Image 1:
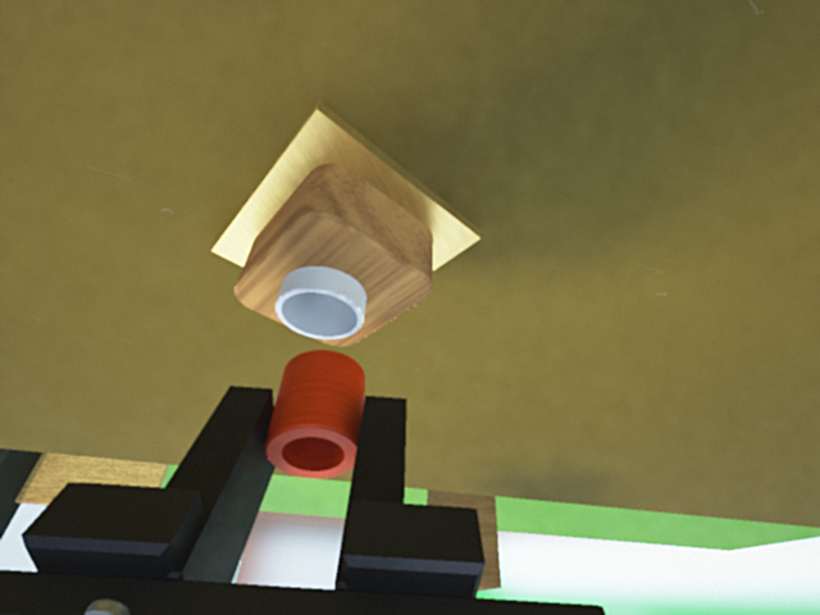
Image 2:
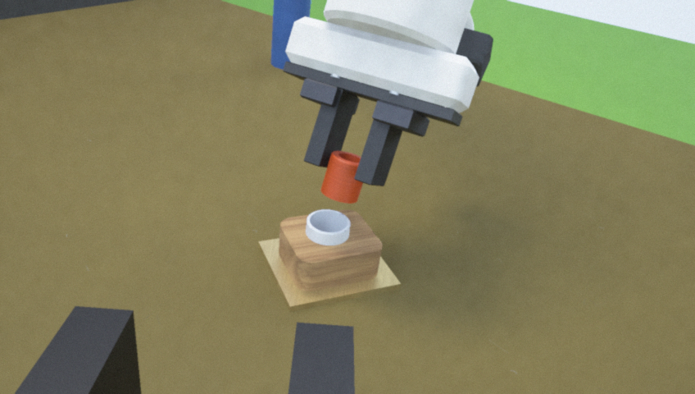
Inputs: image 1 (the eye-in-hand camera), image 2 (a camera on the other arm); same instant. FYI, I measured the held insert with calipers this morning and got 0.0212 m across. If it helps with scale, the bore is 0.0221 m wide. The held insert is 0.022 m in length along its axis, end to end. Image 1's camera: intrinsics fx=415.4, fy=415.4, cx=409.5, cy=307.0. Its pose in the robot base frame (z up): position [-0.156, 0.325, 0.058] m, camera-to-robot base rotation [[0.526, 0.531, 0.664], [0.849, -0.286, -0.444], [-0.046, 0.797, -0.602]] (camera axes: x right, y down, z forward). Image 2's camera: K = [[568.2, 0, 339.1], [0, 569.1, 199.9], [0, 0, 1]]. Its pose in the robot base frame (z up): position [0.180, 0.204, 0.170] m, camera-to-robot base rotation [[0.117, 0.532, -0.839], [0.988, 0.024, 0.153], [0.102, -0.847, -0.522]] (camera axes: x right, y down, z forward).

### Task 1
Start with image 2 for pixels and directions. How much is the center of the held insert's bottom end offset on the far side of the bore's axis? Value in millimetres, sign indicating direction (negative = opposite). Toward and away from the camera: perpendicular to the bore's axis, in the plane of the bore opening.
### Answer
-2.2

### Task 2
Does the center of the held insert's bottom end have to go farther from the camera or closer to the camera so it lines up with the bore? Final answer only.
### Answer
farther
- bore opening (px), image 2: (328, 221)
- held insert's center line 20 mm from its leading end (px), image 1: (314, 446)
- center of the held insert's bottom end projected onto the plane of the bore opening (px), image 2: (335, 224)
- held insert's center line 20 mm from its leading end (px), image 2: (349, 161)
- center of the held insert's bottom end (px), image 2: (339, 194)
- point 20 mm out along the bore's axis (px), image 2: (331, 191)

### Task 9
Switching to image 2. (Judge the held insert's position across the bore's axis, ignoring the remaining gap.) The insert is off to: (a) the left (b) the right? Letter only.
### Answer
b

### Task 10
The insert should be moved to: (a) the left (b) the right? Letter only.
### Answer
a
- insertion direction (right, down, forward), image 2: [-0.10, 0.85, 0.52]
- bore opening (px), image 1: (319, 316)
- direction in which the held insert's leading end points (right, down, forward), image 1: [-0.04, -0.63, 0.78]
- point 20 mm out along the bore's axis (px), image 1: (306, 378)
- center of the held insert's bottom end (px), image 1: (324, 378)

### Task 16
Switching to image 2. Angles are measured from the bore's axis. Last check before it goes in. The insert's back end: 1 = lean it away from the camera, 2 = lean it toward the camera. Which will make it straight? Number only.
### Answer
2

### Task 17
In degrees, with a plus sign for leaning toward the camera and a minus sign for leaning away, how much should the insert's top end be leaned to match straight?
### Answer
+11°
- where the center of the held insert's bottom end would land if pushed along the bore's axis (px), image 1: (336, 317)
